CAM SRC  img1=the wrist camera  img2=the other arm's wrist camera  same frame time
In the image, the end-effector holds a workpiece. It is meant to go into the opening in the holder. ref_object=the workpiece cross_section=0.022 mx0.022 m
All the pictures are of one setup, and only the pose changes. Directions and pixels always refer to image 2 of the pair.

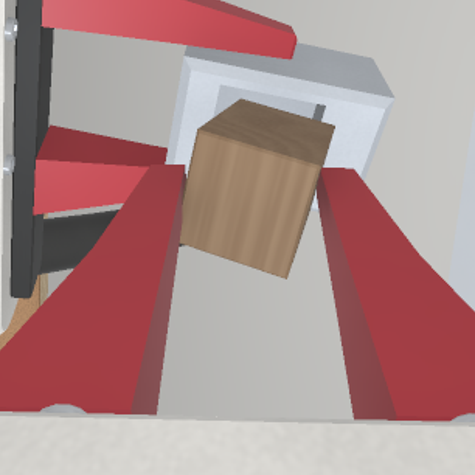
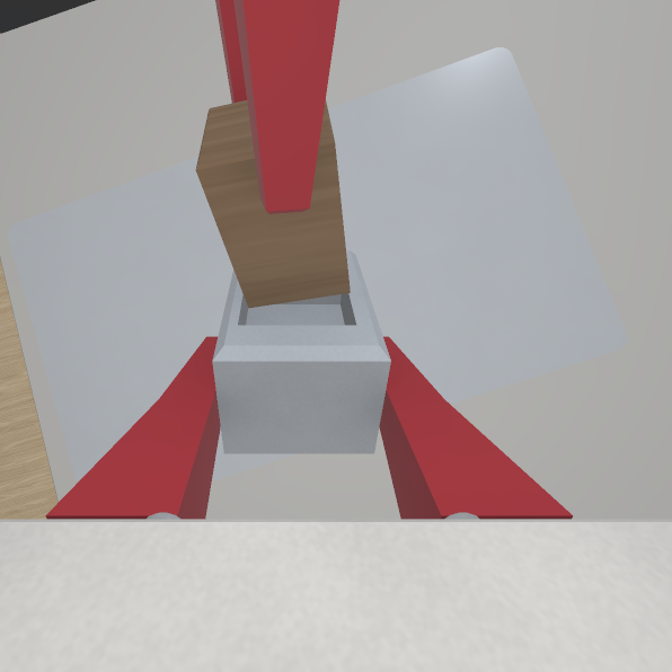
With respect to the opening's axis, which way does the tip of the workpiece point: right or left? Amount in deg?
Right, 10°
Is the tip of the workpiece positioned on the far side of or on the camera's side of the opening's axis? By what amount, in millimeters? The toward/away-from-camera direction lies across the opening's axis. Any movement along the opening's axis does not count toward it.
Far side, 3.3 mm
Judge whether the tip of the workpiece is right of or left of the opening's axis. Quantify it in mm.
Right, 0.1 mm
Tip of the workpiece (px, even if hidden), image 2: (296, 267)

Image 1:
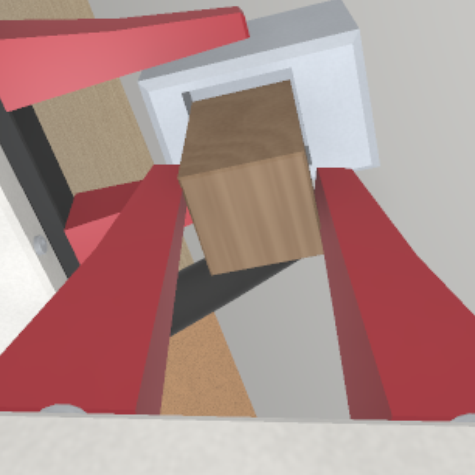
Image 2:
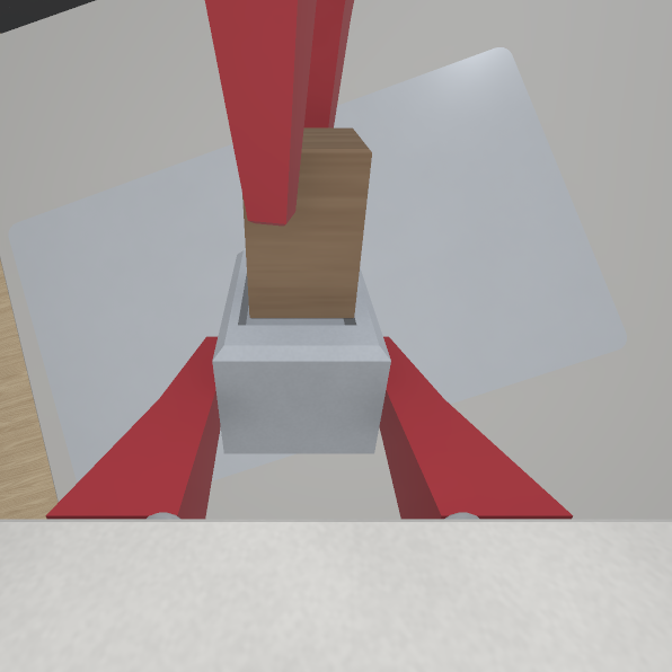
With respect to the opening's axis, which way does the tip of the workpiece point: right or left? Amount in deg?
0°
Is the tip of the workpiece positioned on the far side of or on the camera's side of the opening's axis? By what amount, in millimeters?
Far side, 0.5 mm
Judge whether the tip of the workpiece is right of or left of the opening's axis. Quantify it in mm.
Right, 1.0 mm
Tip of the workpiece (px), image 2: (300, 294)

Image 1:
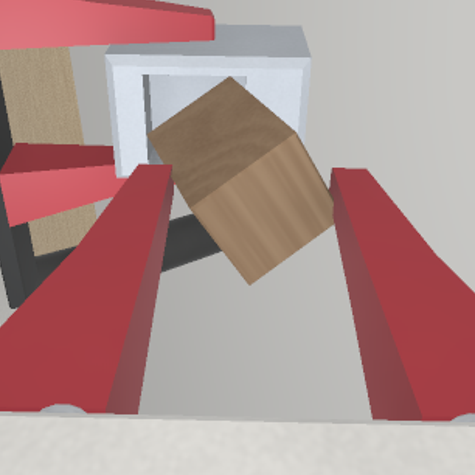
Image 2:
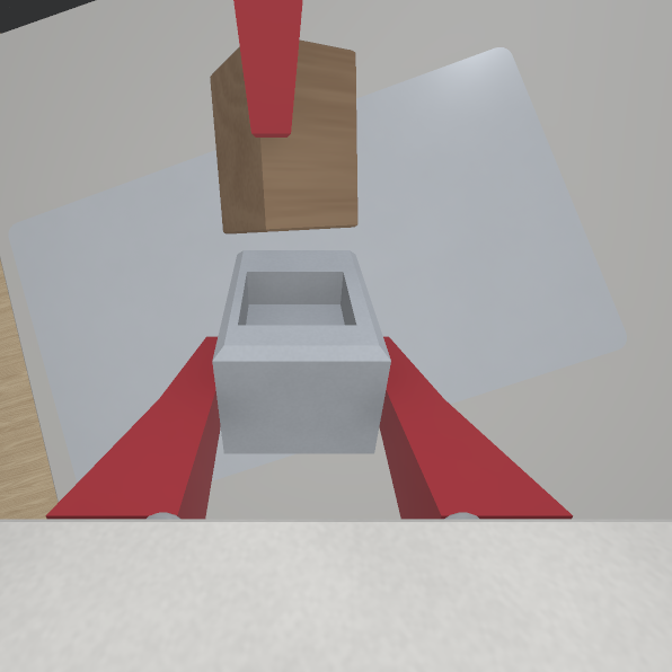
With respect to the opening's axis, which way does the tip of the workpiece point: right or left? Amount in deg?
Right, 3°
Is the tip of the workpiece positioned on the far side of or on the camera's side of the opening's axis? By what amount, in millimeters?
Far side, 5.0 mm
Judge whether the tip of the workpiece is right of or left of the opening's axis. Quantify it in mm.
Left, 2.0 mm
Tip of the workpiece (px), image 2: (287, 230)

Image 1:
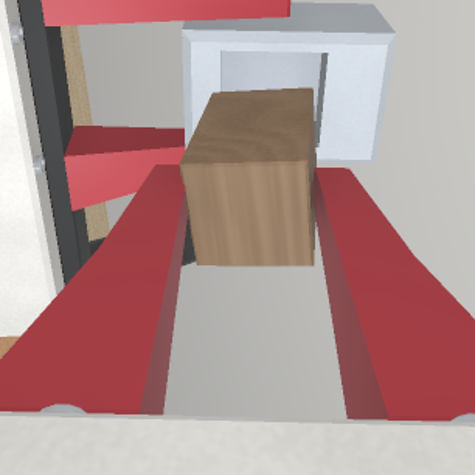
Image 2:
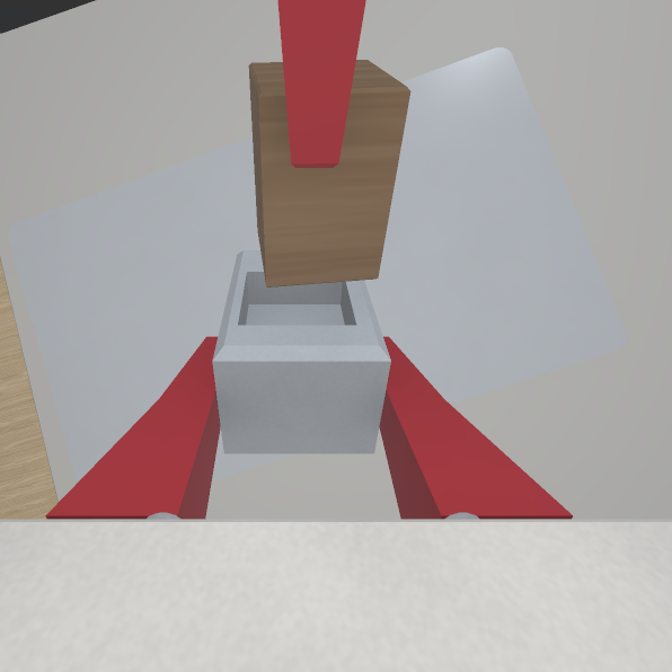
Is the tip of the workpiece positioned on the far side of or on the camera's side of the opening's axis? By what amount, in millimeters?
Camera's side, 1.4 mm
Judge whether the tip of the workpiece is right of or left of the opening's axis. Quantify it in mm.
Right, 3.5 mm
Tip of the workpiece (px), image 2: (312, 254)

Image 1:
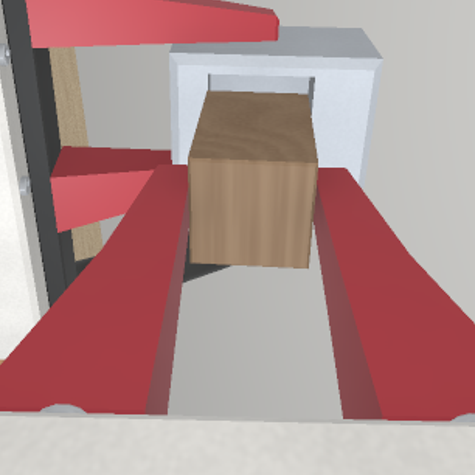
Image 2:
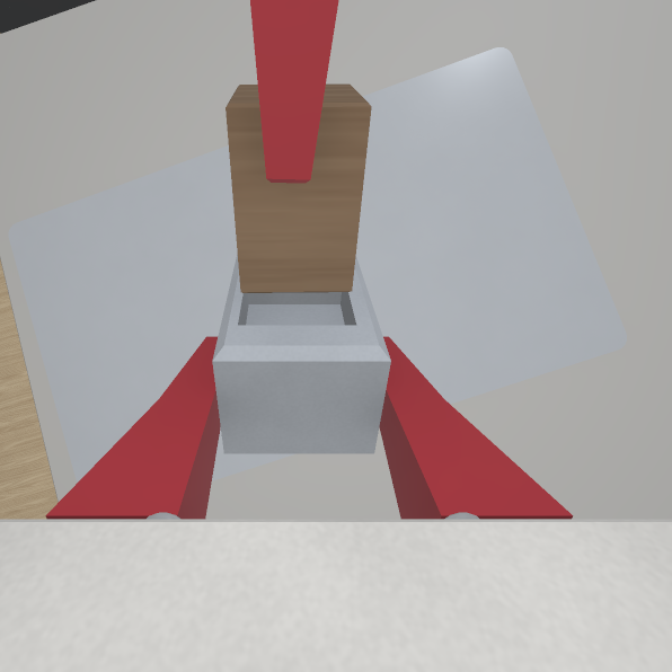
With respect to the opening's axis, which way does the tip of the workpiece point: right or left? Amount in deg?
0°
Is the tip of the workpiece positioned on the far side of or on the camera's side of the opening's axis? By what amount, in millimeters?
Camera's side, 1.0 mm
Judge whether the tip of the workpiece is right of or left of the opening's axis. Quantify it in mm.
Left, 0.4 mm
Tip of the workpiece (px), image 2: (294, 267)

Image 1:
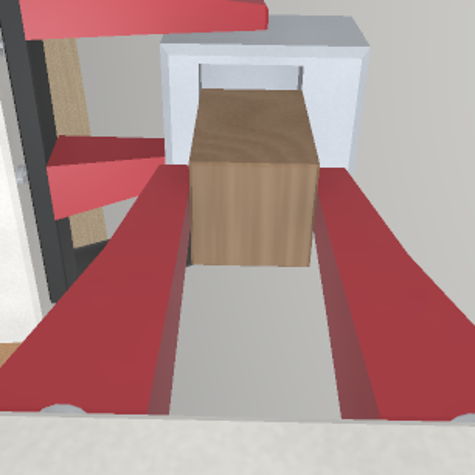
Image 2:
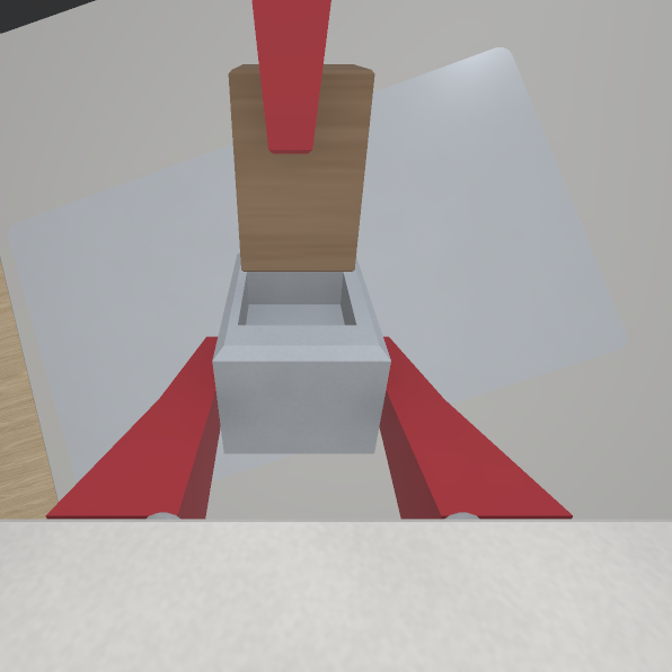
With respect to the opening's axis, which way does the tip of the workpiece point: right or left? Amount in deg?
0°
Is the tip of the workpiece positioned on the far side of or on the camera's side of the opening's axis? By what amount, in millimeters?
0.0 mm
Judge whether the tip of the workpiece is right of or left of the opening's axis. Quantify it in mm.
0.0 mm
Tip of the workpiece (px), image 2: (296, 249)
